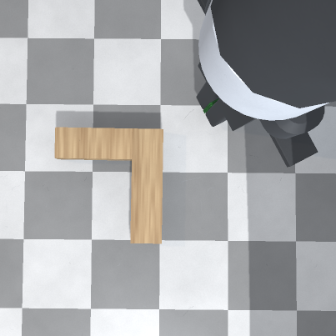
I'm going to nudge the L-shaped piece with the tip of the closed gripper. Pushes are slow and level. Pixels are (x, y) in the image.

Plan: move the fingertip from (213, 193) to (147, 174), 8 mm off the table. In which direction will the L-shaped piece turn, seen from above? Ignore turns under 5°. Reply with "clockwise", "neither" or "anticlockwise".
neither
